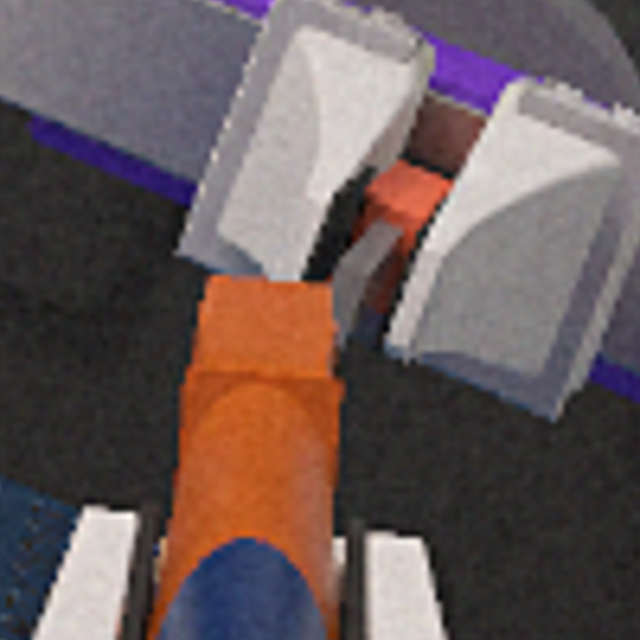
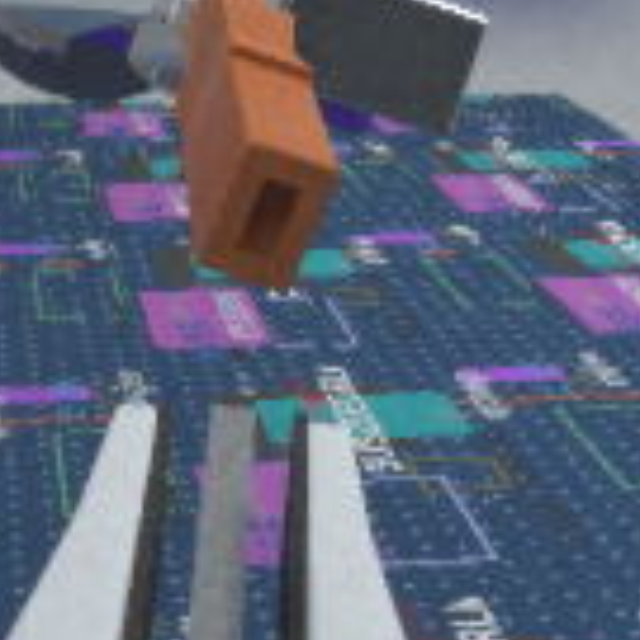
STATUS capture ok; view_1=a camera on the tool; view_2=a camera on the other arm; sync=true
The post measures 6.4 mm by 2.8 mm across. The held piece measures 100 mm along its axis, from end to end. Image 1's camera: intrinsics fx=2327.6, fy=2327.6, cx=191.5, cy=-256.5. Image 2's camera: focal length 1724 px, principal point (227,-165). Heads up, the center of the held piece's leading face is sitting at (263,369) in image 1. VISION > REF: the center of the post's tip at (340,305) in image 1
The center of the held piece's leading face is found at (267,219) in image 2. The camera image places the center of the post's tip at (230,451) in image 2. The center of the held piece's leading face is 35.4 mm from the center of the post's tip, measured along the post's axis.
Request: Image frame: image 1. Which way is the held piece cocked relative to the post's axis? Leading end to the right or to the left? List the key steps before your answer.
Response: Leading end at (263,369)
50 mm back along its center line: (248,587)
If it were straight, that would be at (118,541)
The difference has a component of 128.3 px to the right
At about 20.57 px/mm, that's 128.3 / 20.57 = 6.2 mm
Its back end leans asin(6.2 / 50) = 7° that way, so its leading end points to the left
=> Left
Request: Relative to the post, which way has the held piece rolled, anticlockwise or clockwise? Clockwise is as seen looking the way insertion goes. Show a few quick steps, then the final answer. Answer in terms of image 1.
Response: Across its leading end, its midline runs from (201,363) to (326,374)
Matched to the post, that would run from (205,344) to (322,393)
So it's rolled about 17° anticlockwise
=> Anticlockwise
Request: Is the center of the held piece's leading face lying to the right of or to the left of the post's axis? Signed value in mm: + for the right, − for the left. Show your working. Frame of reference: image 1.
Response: Leading end at (263,369), post at (340,305)
Gap along the axis ≈ 35.4 mm
Pushed straight on, it lands at (322,299)
Its miss has a component of 17.1 px to the left
Scale that way ≈ 11.85 px/mm
Offset = 17.1 / 11.85 = 1.4 mm
=> -1.4
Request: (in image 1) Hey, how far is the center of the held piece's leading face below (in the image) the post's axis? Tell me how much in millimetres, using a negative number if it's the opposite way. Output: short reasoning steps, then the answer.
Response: Leading end at (263,369), post at (340,305)
Gap along the axis ≈ 35.4 mm
Pushed straight on, it lands at (322,299)
Its miss has a component of 5.4 px toward the top of the picture
Scale that way ≈ 12.13 px/mm
Offset = 5.4 / 12.13 = 0.4 mm
=> -0.4
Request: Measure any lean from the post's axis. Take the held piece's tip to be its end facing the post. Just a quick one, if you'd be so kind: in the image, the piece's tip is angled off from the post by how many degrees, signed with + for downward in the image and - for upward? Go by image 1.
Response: -2°
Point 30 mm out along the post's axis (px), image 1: (294,363)
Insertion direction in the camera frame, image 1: [0.17, 0.10, 0.98]
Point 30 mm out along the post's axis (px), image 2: (247,244)
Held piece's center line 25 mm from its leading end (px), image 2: (241,105)
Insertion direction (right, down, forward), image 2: [-0.05, 0.21, -0.98]
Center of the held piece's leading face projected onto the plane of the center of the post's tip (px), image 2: (253,455)
